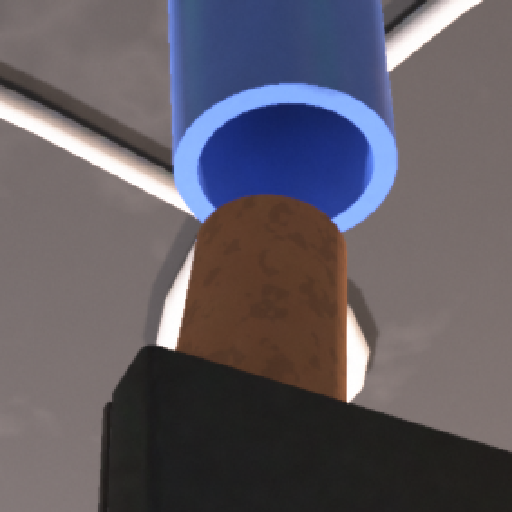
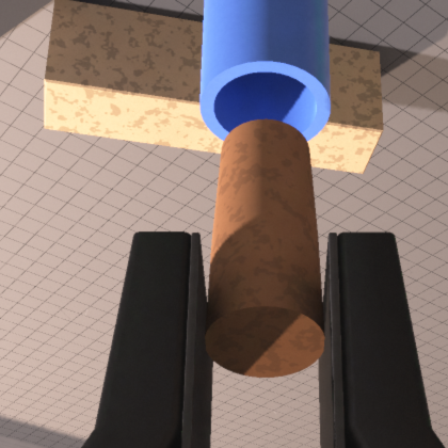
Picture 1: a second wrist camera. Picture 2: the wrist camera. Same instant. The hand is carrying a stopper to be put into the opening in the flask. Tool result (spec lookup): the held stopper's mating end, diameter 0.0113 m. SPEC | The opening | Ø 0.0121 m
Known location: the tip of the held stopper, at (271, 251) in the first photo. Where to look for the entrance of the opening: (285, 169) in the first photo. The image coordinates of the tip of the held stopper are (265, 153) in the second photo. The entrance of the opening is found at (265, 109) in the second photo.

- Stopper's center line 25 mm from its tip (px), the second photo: (264, 331)
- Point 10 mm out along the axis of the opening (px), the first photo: (293, 284)
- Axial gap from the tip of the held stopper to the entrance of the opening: 7.8 mm
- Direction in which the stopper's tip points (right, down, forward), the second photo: [-0.01, -0.85, 0.53]
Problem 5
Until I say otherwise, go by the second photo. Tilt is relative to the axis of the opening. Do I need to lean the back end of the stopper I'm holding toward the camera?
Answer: No.
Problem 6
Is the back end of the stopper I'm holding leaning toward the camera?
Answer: Yes.
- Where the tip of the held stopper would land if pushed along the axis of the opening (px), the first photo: (265, 162)
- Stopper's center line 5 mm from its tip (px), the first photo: (266, 308)
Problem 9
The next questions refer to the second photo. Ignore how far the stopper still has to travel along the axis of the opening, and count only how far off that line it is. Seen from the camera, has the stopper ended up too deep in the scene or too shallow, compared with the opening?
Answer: Too shallow
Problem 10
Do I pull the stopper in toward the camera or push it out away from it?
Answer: Push it out away from the camera, 1.6 mm.
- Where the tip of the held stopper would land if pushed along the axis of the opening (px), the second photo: (265, 99)
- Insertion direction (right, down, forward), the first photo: [-0.05, -0.90, 0.44]
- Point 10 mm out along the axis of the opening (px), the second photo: (264, 178)
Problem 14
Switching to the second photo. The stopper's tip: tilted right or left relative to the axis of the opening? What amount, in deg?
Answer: Left, 0.2°
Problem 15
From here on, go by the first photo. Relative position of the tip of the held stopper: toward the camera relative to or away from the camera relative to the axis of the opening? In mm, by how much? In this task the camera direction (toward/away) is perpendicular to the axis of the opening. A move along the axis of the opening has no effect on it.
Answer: Toward, 0.8 mm
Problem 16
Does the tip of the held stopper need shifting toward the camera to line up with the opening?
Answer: No
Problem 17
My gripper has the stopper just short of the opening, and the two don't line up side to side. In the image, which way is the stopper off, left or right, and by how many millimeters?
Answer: Left, 1.3 mm
